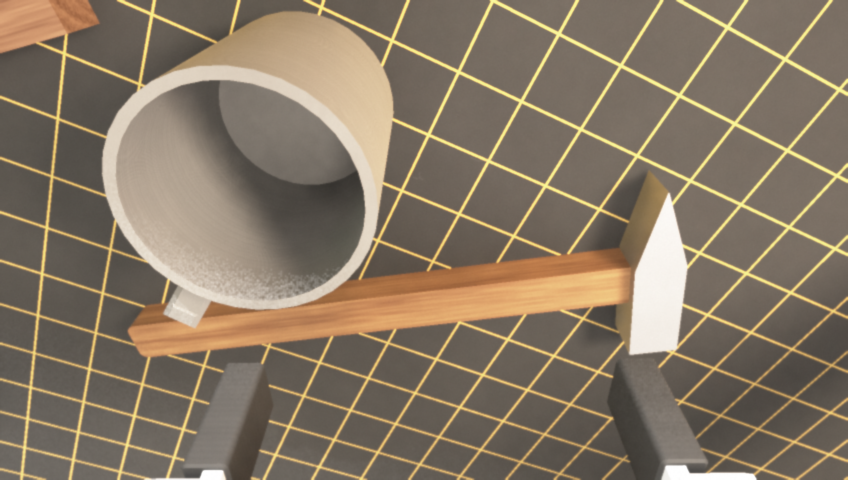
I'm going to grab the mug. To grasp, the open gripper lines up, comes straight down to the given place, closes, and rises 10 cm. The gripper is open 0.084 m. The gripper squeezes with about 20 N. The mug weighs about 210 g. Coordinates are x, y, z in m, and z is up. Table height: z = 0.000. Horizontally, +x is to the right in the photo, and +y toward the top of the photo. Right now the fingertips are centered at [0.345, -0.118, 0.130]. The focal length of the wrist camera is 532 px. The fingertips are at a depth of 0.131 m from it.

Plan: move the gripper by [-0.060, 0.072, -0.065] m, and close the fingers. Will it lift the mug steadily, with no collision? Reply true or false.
false
